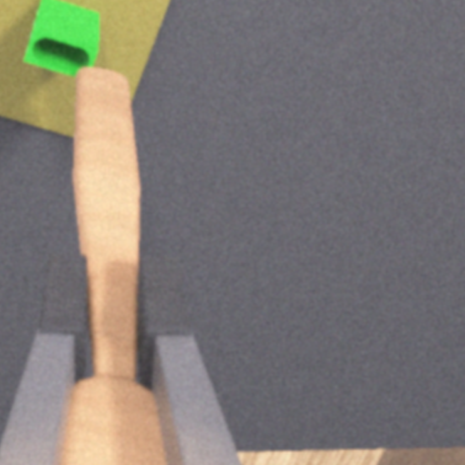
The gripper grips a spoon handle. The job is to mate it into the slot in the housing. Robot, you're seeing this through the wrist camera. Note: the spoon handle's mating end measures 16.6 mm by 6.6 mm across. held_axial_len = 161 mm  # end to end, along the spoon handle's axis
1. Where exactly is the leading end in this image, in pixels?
(101, 74)
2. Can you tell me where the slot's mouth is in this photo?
(61, 55)
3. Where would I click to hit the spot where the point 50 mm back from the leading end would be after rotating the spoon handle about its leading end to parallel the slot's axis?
(101, 146)
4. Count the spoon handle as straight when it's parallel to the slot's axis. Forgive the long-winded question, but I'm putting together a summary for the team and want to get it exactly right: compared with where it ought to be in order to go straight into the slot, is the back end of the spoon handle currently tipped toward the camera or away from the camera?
Away
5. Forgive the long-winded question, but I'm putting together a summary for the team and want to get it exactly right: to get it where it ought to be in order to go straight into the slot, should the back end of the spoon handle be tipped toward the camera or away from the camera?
Toward
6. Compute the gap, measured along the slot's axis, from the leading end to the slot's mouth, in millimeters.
1.4 mm
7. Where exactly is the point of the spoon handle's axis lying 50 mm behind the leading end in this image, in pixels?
(105, 160)
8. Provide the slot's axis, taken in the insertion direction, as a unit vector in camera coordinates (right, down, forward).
[-0.01, -0.39, 0.92]
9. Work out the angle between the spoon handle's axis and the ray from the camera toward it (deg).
26 degrees
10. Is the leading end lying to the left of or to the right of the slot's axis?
Right
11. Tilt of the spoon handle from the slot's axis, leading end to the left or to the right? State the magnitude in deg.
Left, 1 degree
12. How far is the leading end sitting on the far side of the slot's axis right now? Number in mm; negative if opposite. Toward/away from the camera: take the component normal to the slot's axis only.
5.0
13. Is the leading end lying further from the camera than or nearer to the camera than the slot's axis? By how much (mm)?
Further, 5.0 mm
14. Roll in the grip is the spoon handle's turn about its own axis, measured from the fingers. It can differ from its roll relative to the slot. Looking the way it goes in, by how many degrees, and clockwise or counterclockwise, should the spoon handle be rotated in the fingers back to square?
It should be rotated 13° counterclockwise back to square.
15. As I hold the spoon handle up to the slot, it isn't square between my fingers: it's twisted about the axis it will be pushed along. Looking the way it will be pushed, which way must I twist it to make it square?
Counterclockwise
